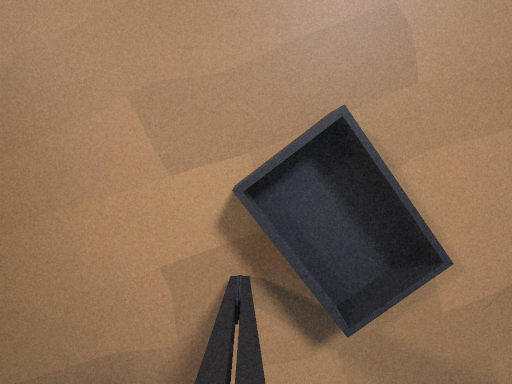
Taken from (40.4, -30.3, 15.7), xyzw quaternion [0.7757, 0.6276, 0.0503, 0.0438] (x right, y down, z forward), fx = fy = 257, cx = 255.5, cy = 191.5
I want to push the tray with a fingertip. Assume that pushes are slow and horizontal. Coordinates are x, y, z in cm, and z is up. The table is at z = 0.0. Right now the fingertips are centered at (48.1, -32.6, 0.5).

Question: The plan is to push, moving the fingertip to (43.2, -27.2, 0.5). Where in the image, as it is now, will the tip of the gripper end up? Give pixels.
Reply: (309, 192)

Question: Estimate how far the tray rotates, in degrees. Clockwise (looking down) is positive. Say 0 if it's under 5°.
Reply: 34
